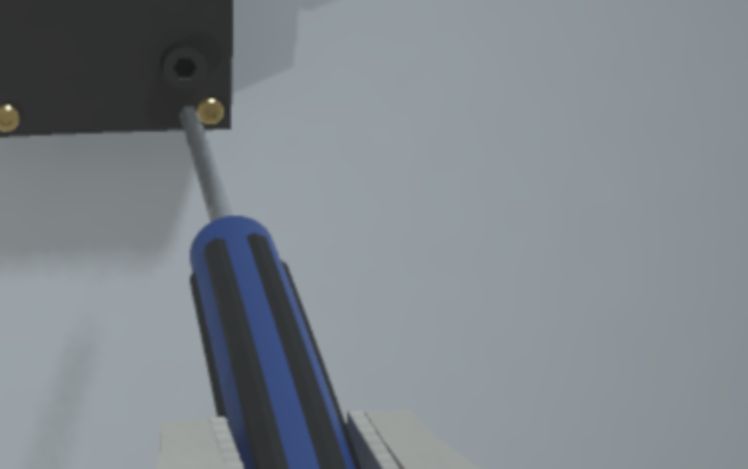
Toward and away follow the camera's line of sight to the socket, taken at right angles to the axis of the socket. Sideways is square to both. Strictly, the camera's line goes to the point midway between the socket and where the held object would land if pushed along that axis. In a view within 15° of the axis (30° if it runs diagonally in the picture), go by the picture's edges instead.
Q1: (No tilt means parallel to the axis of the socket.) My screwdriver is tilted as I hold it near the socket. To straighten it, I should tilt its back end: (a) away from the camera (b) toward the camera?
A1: b
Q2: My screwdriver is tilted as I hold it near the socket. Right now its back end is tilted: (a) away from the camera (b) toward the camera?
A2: a
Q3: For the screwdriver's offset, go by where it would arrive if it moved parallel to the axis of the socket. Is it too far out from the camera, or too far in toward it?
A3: Too far out from the camera, 6.8 mm.
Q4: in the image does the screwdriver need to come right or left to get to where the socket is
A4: right
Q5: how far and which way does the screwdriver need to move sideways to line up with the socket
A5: 3.7 mm right
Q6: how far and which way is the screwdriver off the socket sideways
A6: 3.7 mm left
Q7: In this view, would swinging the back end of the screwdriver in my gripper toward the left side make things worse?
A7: Yes
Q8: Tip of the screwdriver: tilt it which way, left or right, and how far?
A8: 2° to the left
